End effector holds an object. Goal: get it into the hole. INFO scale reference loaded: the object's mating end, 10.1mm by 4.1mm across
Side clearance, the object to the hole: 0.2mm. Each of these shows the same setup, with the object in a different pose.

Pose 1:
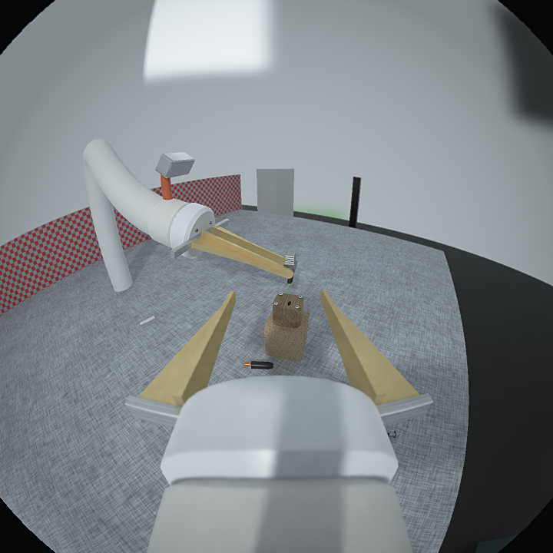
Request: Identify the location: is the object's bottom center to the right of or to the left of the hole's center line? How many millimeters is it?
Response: 0.0 mm

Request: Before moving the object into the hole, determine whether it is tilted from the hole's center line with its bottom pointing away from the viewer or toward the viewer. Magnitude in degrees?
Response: 0°
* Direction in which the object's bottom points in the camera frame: [0.00, 0.87, 0.49]
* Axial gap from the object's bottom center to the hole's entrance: 28.0 mm

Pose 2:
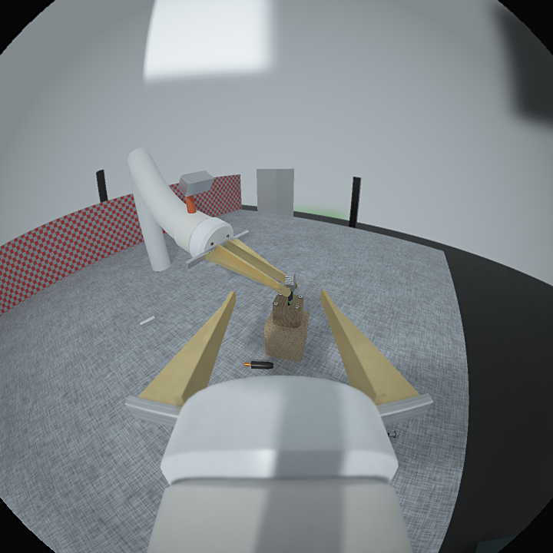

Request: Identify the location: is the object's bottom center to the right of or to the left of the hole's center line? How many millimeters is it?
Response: Right, 1.5 mm

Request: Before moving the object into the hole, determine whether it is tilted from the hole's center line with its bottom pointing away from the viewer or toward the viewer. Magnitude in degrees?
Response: Away, 1°
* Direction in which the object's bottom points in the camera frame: [0.04, 0.86, 0.51]
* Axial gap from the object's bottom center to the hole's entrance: 0.3 mm
